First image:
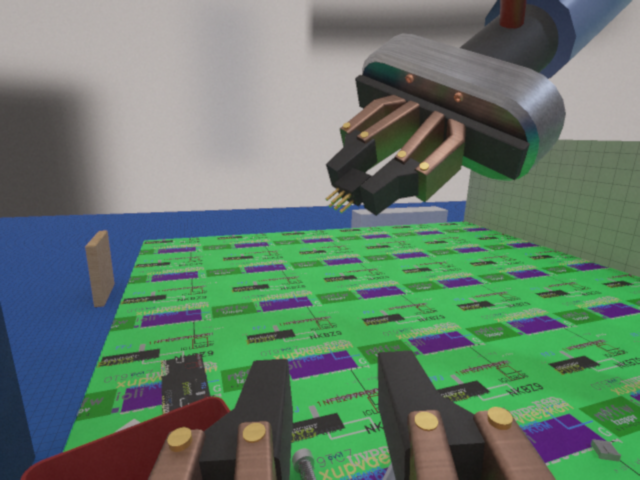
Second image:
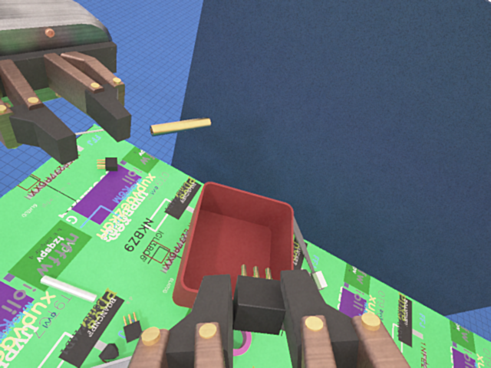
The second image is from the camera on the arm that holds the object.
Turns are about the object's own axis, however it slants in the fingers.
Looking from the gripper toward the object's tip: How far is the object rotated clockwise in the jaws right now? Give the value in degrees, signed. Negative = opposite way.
13.4

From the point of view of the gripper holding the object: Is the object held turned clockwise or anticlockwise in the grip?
Clockwise

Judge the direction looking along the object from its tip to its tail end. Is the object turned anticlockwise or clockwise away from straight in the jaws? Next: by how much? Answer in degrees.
13.4 deg anticlockwise
